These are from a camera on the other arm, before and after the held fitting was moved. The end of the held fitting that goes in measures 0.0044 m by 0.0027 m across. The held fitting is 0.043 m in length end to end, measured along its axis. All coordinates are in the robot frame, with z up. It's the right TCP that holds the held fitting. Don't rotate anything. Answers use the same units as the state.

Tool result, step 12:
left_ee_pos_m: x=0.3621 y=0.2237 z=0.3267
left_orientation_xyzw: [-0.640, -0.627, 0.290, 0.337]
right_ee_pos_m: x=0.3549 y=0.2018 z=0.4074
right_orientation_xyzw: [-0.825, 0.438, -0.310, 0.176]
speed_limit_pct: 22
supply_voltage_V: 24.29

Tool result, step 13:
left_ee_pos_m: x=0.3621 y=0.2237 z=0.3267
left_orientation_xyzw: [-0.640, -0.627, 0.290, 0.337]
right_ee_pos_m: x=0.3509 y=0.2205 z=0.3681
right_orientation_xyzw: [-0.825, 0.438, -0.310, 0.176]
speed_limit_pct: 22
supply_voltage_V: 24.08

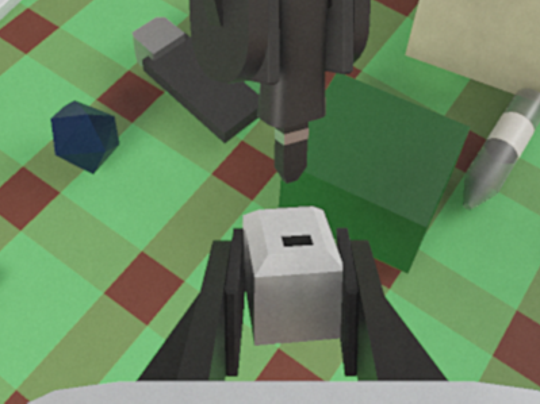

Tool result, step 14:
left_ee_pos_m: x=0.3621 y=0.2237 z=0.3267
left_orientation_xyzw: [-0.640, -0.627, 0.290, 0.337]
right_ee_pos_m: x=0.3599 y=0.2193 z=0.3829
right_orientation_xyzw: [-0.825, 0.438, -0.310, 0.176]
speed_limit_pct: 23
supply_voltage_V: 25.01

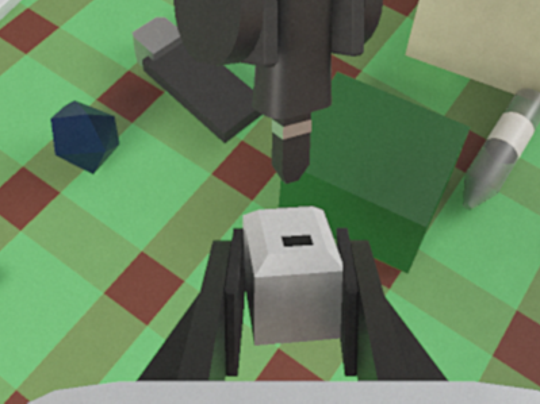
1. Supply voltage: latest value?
25.01 V
